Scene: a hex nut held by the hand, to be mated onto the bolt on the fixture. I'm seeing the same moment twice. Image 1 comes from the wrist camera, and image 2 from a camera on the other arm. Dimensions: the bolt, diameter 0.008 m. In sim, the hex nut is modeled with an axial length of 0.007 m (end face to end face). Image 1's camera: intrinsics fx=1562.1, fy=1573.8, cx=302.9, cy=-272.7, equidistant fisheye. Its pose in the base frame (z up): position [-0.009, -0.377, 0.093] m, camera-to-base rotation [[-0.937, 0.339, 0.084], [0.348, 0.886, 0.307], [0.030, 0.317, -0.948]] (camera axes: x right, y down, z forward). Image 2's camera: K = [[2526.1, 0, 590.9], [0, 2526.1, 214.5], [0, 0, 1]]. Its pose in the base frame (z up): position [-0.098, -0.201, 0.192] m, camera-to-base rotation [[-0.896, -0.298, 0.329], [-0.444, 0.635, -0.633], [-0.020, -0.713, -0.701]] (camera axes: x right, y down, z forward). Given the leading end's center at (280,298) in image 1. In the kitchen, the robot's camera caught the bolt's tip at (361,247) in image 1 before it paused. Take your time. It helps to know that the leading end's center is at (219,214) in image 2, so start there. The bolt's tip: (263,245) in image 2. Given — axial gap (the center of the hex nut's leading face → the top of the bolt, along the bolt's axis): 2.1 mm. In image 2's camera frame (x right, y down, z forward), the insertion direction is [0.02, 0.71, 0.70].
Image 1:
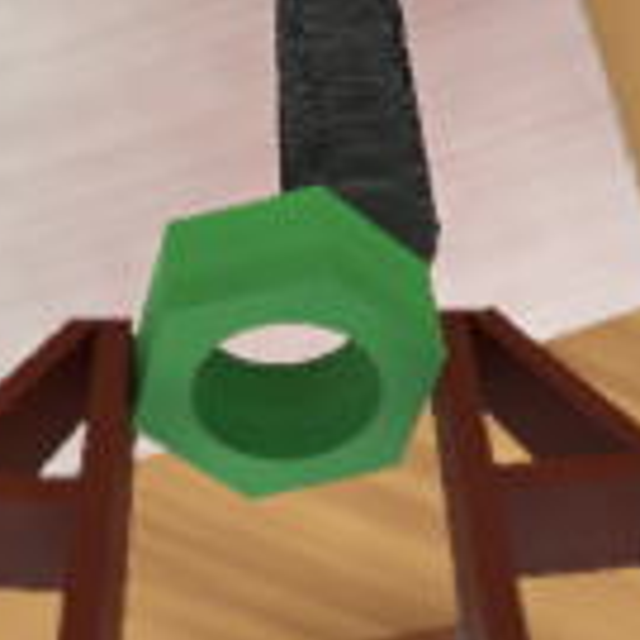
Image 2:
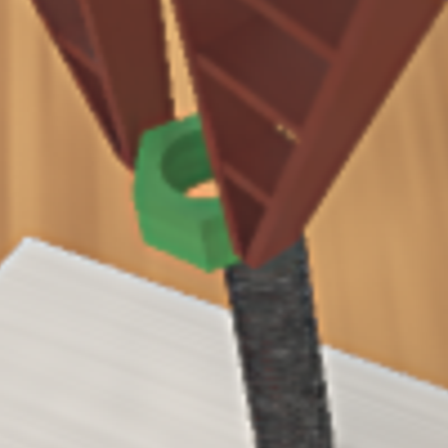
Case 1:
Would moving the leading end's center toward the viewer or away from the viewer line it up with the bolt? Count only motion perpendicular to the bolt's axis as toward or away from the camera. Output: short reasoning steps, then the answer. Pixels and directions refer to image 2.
Image 2: leading end at (219,214), bolt at (263,245)
Image 1: leading end at (280,298), bolt at (361,247)
Let g be the gap along the axis, d the offset away from image 2's camera, and s the offset to the right in image 2
s ≈ -3.4 mm
In image 2 it looks 3.3 mm out along the axis: 0.71 g + 0.7 d + 0.01 s = 3.3
In image 1 it looks 2.1 mm out along the axis: 0.61 g - 0.48 d - 0.63 s = 2.1
Solving: g = 2.0 mm, d = 2.7 mm
Answer: Toward
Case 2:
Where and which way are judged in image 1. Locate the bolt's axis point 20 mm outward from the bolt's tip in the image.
(393,549)
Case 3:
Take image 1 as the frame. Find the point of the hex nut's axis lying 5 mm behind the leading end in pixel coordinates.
(284,368)
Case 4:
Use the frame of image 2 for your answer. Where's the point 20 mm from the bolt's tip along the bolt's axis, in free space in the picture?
(236,78)
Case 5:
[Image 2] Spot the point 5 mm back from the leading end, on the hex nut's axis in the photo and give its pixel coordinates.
(212,176)
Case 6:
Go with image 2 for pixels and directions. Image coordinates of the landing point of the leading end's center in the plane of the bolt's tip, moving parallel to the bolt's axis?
(222,230)
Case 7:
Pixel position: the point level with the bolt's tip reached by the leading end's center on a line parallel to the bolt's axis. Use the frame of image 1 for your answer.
(280,272)
